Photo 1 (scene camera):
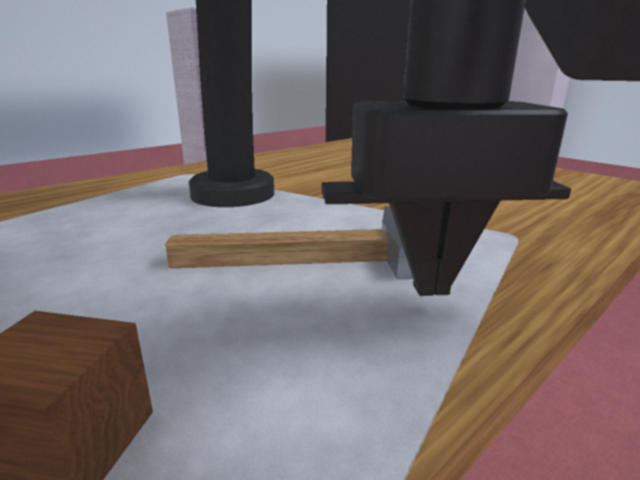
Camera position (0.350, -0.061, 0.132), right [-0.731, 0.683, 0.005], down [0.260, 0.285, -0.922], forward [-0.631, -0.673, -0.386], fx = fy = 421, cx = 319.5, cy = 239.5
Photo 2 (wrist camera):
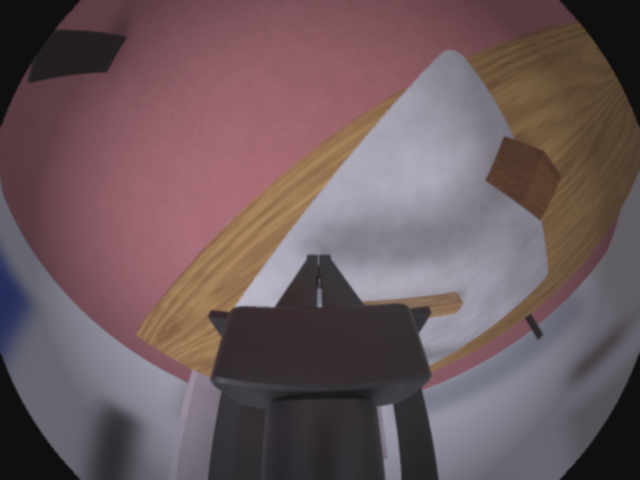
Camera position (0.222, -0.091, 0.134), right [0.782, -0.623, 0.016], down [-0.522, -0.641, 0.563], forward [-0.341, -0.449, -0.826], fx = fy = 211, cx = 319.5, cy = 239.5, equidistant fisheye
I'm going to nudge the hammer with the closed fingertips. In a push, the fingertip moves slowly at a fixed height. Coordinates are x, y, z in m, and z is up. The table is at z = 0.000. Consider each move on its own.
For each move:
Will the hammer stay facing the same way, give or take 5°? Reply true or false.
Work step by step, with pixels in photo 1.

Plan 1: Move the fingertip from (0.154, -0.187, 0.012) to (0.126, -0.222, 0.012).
Center of mass: (388, 242)
Path: (412, 278) to (394, 249)
Looking along the push, its line passes 0.001 m right of the center of mass.
That leaves almost no lever to turn it.
Answer: true

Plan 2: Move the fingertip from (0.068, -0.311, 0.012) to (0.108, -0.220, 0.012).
Center of mass: (388, 242)
Path: (356, 203) to (411, 243)
Looking along the push, its line passes 0.015 m left of the center of mass.
Pushing on the left turns it clockwise.
Answer: false

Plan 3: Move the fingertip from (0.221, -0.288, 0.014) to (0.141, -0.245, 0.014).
Center of mass: (388, 242)
Path: (226, 256) to (355, 243)
The line of the push goes through the center of mass.
The fingertip meets that side 80° from head-on, so it slides along it, and the force ends up left of the center of mass.
That turns it clockwise.
Answer: false

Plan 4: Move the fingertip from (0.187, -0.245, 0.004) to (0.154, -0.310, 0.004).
Center of mass: (388, 242)
Path: (307, 274) to (285, 235)
Looking along the push, its line passes 0.066 m left of the center of mass.
Pushing on the left turns it clockwise.
Answer: false

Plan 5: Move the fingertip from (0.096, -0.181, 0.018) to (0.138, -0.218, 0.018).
Center of mass: (388, 242)
Path: (471, 246) to (389, 247)
Looking along the push, its line passes 0.024 m left of the center of mass.
Pushing on the left turns it clockwise.
Answer: false
